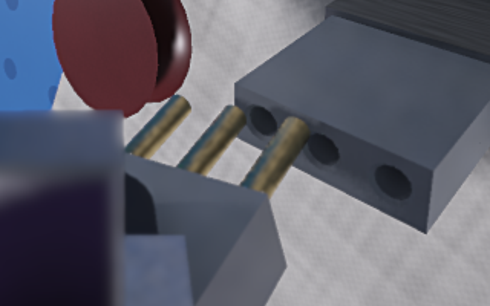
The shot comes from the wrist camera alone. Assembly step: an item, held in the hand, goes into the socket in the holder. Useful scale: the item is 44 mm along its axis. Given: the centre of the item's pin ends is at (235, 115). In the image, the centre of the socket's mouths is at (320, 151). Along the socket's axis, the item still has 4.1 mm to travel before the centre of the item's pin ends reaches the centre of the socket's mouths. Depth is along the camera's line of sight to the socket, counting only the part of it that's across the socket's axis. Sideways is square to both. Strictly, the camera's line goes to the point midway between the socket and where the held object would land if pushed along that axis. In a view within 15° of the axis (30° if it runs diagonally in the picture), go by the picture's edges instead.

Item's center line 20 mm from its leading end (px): (174, 192)
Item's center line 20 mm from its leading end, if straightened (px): (159, 172)

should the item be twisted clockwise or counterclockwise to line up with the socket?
clockwise

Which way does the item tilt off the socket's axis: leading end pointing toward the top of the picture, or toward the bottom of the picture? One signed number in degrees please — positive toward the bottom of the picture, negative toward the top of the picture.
-11

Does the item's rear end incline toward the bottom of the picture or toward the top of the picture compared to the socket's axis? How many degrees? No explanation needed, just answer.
Down, 11°

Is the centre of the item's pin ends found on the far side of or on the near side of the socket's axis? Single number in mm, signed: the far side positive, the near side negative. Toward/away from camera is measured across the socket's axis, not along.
+7

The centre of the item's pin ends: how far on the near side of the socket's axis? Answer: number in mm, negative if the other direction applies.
-7

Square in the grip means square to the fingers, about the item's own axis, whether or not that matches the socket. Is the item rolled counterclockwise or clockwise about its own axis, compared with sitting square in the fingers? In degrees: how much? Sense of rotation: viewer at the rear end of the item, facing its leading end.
Counterclockwise, 11°

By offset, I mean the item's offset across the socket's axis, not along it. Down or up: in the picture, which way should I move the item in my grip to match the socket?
down
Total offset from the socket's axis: 15 mm
